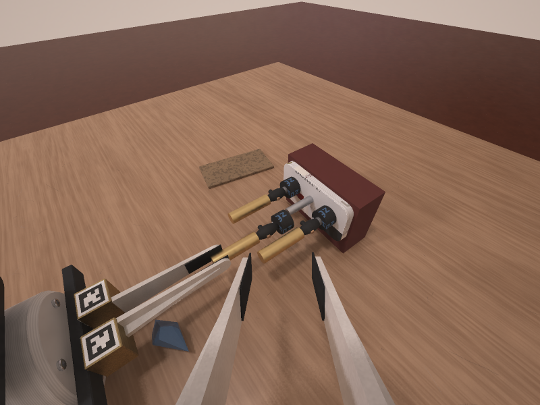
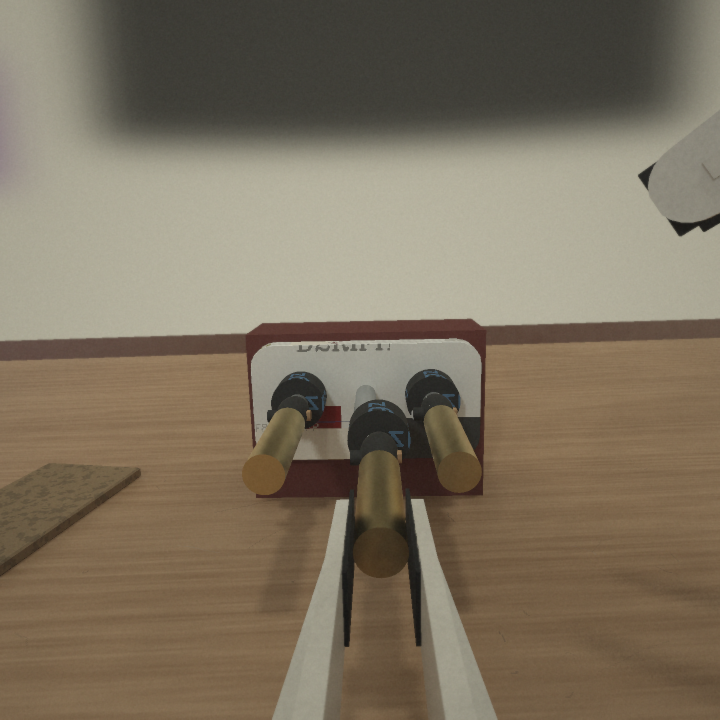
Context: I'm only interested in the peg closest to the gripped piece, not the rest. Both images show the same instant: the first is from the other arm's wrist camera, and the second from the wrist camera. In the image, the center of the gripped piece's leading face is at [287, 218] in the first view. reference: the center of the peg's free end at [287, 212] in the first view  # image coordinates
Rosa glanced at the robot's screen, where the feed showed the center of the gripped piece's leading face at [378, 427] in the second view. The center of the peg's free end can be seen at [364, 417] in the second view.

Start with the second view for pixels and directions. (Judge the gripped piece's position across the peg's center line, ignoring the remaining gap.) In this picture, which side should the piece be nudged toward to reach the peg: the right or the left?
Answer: It should be nudged toward the left.
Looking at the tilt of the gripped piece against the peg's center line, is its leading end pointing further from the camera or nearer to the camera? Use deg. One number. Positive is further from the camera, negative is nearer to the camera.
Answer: -0.2
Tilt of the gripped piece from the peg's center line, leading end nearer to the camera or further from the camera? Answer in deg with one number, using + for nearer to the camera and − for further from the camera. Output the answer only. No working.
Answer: 0.2
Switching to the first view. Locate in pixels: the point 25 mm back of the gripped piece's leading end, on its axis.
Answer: [261, 234]
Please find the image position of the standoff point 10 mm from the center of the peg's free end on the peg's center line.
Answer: [277, 218]
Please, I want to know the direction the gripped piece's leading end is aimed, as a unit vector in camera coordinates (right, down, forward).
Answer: [0.81, -0.43, 0.40]
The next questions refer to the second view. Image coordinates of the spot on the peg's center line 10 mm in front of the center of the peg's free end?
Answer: [363, 429]
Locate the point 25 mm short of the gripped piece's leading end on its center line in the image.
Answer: [379, 461]
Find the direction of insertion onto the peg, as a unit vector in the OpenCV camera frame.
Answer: [0.03, -0.20, 0.98]
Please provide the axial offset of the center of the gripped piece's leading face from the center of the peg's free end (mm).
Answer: 3
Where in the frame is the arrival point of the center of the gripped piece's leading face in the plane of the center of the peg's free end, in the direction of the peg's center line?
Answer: [378, 424]
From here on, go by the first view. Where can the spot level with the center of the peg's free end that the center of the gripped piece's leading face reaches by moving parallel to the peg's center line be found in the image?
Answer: [290, 217]
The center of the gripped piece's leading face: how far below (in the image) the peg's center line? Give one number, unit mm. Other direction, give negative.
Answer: 4
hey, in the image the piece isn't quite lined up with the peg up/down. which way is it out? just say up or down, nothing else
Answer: down
